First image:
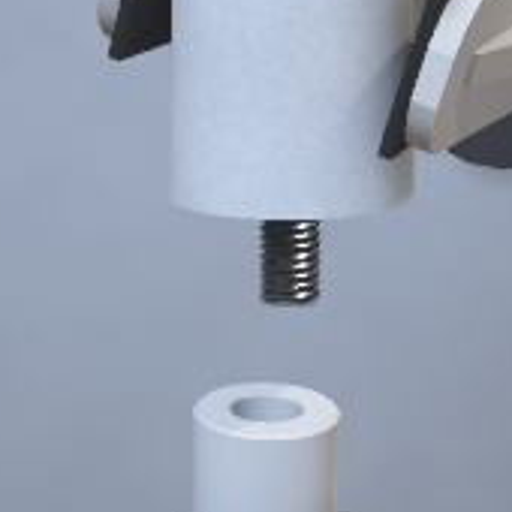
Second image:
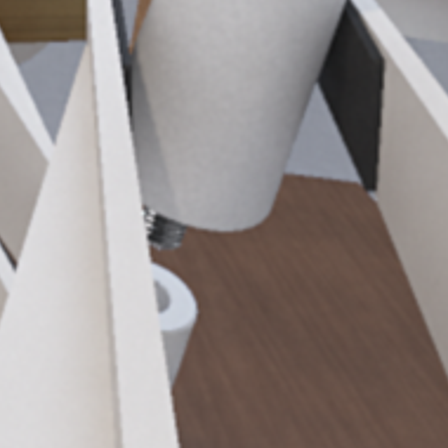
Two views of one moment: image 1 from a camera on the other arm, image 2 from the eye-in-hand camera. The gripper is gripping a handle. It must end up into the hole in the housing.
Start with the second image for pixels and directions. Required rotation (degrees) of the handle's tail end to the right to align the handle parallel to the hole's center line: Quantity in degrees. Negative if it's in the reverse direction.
-2

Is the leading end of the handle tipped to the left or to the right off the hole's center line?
Left

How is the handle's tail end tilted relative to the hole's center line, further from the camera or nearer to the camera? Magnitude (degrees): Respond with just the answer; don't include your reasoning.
Nearer, 1°

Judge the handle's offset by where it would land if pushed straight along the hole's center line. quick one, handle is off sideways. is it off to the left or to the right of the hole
to the left

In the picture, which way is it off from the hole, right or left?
left

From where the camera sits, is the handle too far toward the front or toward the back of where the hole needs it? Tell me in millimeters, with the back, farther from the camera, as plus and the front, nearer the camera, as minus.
-3 mm

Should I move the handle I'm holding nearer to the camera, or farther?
I should move it farther.
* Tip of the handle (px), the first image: (289, 300)
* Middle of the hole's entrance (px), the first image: (266, 407)
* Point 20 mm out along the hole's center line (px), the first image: (269, 209)
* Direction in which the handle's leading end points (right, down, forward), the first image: [0.03, 0.97, 0.26]
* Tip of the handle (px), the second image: (159, 235)
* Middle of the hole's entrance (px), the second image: (145, 293)
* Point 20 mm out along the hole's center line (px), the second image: (187, 163)
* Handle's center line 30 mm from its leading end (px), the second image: (235, 34)
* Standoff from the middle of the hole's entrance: 11 mm
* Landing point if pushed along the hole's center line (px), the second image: (137, 303)
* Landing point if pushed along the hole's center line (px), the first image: (287, 401)

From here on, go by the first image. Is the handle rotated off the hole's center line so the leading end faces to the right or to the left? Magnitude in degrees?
Right, 1°
